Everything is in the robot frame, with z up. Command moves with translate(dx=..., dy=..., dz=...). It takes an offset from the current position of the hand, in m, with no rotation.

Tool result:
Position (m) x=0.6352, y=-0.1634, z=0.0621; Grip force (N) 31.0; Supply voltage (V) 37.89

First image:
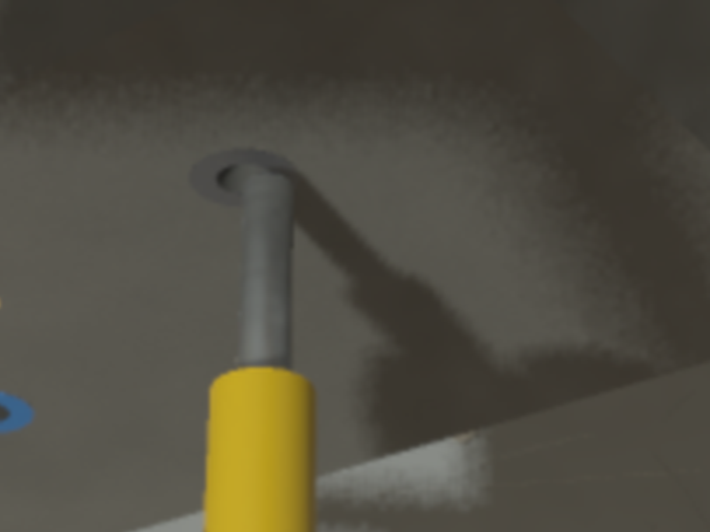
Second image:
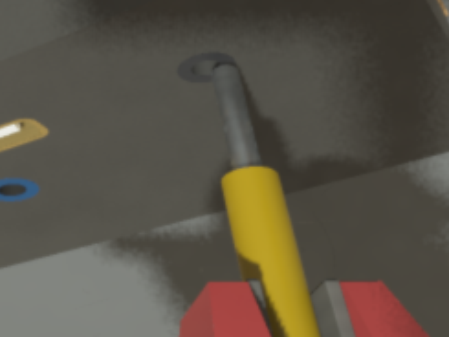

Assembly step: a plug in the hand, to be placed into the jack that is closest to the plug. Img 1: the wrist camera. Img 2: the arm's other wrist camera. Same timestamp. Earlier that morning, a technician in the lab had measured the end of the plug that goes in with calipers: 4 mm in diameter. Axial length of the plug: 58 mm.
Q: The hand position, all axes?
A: x=0.6352, y=-0.1634, z=0.0621

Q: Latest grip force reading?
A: 31.0 N

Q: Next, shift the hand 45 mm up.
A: translate(dx=0.0000, dy=0.0000, dz=0.0450)
